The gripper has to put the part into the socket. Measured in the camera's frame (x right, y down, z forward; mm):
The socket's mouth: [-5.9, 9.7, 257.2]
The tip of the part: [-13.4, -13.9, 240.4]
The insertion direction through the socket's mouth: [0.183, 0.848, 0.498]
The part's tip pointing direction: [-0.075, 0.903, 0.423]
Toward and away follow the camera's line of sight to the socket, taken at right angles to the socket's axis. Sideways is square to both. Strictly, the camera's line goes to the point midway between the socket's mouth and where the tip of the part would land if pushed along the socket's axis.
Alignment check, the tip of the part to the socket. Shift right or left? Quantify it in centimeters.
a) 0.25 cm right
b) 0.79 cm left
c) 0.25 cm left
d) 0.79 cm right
a
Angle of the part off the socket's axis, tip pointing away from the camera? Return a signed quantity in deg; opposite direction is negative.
-3
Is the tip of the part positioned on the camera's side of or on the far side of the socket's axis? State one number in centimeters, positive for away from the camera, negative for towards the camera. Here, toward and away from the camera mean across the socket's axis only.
-0.22
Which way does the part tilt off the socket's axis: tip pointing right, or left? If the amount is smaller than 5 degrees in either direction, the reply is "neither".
Left
